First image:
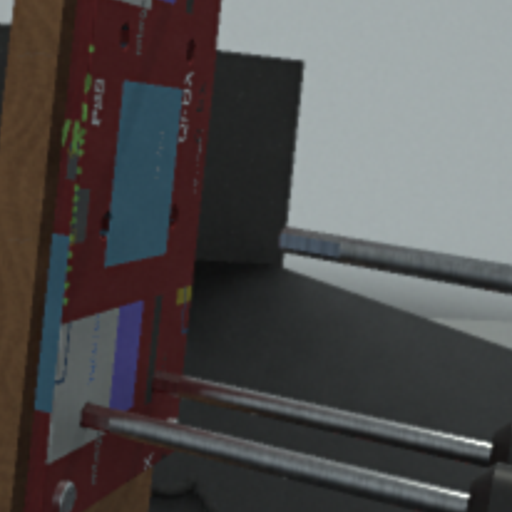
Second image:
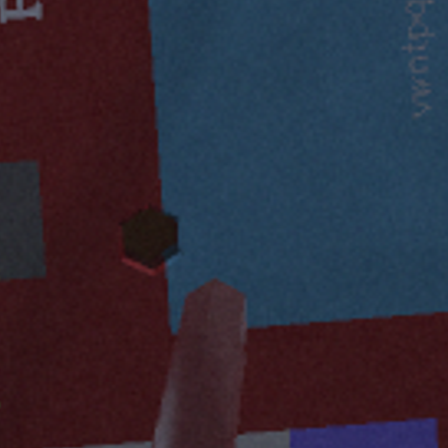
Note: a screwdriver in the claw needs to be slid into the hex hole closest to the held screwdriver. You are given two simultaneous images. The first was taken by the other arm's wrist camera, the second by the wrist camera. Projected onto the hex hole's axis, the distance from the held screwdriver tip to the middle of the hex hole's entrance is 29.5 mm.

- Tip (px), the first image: [283, 239]
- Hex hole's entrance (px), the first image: [106, 225]
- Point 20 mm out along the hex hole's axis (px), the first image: [220, 244]
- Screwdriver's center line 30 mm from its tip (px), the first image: [480, 274]
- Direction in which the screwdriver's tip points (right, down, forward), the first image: [-0.80, -0.09, 0.59]
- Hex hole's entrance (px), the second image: [151, 239]
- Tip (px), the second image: [216, 310]
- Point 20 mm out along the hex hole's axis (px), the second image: [179, 307]
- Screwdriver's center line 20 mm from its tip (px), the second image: [199, 409]
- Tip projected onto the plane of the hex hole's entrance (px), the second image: [168, 209]
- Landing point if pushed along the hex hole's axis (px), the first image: [111, 212]

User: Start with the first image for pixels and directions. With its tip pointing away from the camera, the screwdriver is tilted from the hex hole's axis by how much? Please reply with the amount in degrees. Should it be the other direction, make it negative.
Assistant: 9.3

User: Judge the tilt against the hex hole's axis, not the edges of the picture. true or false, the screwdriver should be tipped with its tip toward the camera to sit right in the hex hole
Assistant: true

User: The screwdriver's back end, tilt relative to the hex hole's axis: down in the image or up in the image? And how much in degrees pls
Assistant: Down, 1.3 degrees

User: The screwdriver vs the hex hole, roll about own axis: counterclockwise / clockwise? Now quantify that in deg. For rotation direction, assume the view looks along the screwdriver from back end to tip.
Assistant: Clockwise, 1.5 degrees

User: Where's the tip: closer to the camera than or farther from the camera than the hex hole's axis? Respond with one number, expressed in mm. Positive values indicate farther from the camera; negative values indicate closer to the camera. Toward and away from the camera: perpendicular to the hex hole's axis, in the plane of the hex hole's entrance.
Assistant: 1

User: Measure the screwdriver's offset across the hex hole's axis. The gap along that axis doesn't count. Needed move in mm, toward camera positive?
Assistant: 1 mm

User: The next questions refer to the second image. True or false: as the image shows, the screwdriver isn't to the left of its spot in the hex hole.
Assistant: True

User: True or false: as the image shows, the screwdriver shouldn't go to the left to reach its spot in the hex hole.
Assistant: False
